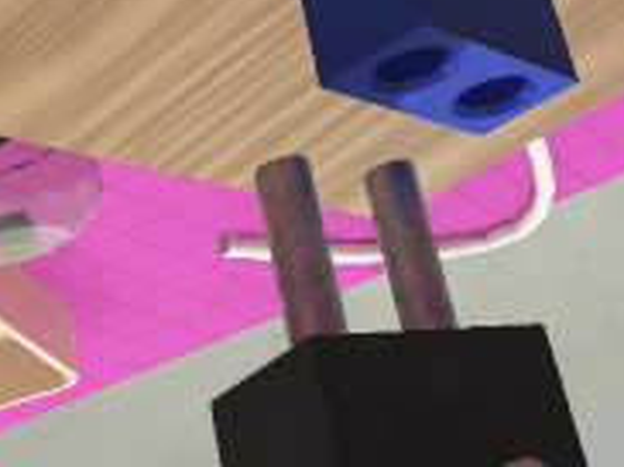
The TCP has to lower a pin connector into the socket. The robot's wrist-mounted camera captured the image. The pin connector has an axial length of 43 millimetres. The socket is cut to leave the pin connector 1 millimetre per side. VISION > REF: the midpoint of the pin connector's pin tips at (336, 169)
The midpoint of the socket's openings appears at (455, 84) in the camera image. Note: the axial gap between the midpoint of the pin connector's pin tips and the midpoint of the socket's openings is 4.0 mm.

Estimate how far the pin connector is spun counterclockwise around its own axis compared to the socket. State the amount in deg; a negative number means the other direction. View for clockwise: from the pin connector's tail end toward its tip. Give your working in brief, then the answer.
Across its tip, its midline runs from (259, 166) to (406, 172)
Matched to the socket, that would run from (273, 157) to (394, 180)
So it's rolled about 12° counterclockwise
Answer: 12

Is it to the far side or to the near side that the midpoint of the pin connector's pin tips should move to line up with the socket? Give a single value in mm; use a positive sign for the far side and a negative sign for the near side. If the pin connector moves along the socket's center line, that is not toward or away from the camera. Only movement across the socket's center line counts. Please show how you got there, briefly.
Tip at (336, 169), socket at (455, 84)
Gap along the axis ≈ 4.0 mm
Pushed straight in, it lands at (327, 126)
Its miss has a component of 6.2 px to the far side
Scale that way ≈ 4.68 px/mm
Offset = 6.2 / 4.68 = 1.3 mm
Answer: -1.3

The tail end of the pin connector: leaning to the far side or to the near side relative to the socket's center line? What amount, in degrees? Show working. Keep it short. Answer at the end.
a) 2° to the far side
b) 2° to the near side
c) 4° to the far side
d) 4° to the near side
Tip at (336, 169)
20 mm back along its center line: (396, 414)
If it were straight, that would be at (388, 414)
The difference has a component of 2.3 px to the far side
At about 3.33 px/mm, that's 2.3 / 3.33 = 0.7 mm
Its tail end leans asin(0.7 / 20) = 2° that way, so its tip points to the near side
Answer: a

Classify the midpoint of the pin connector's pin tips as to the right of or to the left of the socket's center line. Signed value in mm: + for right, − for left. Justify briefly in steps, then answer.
Tip at (336, 169), socket at (455, 84)
Gap along the axis ≈ 4.0 mm
Pushed straight in, it lands at (327, 126)
Its miss has a component of 134.7 px left
Scale that way ≈ 11.42 px/mm
Offset = 134.7 / 11.42 = 11.8 mm
Answer: -11.8

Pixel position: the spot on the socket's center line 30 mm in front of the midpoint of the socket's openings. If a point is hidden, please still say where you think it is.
(556, 450)

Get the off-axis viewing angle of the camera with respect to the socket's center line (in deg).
67°
